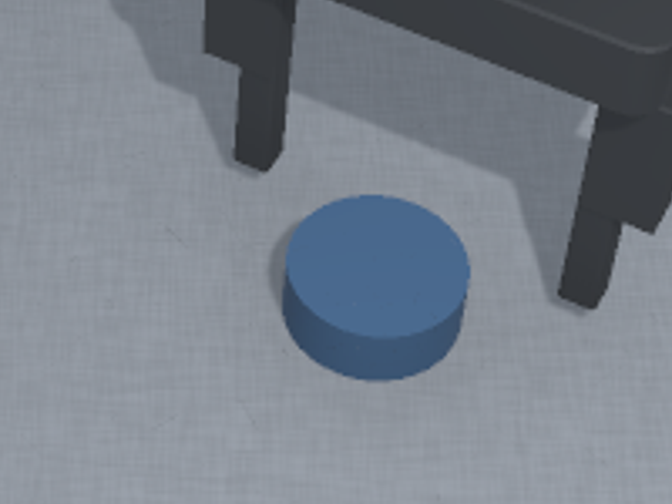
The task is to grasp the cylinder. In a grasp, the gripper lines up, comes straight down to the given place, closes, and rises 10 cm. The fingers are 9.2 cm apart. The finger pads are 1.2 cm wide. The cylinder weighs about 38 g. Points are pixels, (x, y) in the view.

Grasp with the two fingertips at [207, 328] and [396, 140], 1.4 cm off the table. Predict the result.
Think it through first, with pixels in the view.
Way in: clear.
The fingers overlap it by 0.6 cm from their tips.
They only catch its edge, so the first finger pushes it aside.
Answer: A finger catches its edge, and pushes it aside.
